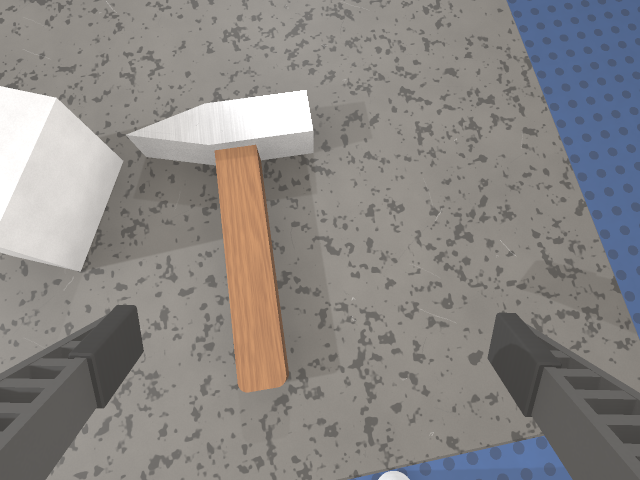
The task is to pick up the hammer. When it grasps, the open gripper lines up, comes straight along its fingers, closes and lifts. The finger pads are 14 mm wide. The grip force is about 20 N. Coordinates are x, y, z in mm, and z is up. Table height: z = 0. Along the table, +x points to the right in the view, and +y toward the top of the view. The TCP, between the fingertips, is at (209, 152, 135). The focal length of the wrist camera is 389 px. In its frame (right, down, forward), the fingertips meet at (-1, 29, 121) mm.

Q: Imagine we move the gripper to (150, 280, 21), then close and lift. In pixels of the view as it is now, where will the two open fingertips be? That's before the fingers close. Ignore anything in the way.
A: (149, 140) and (309, 144)

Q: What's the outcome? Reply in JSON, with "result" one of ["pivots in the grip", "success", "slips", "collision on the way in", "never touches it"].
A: {"result": "collision on the way in"}

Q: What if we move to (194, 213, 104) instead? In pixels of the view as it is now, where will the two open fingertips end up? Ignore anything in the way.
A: (152, 185) and (407, 190)

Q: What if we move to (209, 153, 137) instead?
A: (139, 324) and (492, 331)

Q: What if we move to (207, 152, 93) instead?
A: (179, 332) and (440, 337)
